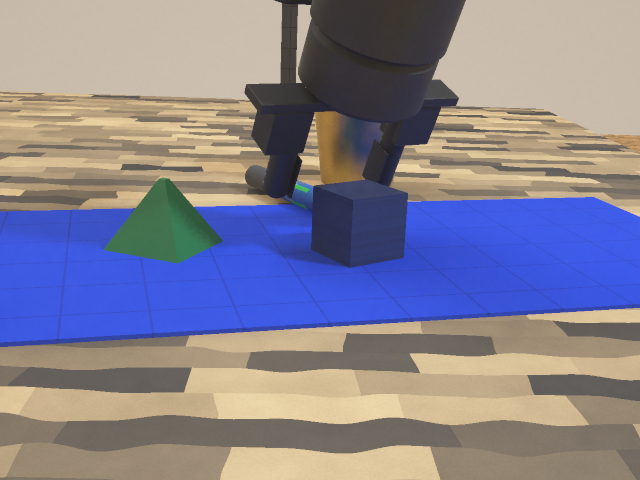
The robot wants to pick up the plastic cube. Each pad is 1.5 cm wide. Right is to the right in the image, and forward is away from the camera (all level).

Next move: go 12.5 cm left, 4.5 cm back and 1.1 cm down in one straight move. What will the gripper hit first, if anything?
The plastic pyramid
